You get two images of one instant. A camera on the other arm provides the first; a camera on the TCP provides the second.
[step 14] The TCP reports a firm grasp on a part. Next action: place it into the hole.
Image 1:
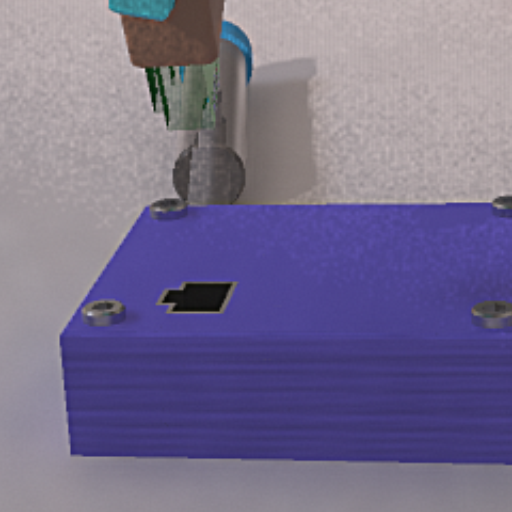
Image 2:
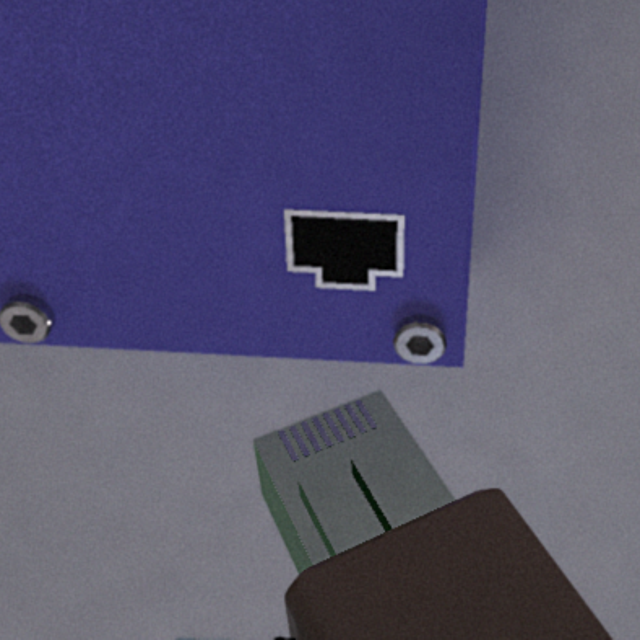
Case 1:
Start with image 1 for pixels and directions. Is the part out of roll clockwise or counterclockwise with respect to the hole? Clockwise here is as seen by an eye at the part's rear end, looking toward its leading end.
counterclockwise

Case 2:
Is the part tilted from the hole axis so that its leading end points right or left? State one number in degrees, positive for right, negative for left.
5

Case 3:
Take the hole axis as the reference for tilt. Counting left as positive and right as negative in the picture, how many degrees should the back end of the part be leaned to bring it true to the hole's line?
-5°

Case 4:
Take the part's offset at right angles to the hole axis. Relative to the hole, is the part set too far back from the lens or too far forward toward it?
Too far forward toward the lens, 2 mm.

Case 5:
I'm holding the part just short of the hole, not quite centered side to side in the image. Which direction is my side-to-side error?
Rightward.

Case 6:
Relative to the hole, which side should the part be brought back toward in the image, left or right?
Left

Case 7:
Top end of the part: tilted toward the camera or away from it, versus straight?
Toward

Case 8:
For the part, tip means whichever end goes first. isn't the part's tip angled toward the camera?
no
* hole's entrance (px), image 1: (202, 297)
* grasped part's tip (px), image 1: (194, 101)
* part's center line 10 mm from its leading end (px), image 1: (184, 50)
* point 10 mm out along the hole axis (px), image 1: (198, 233)
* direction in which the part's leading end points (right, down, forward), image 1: [0.17, 0.60, 0.78]
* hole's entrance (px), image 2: (344, 243)
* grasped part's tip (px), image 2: (320, 439)
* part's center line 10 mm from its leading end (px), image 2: (369, 526)
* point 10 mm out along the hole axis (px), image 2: (333, 298)
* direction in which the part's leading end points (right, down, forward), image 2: [-0.46, -0.44, 0.77]
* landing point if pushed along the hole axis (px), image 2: (357, 236)
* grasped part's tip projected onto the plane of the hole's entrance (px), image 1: (208, 300)

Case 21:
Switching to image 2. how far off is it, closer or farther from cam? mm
closer, 1 mm
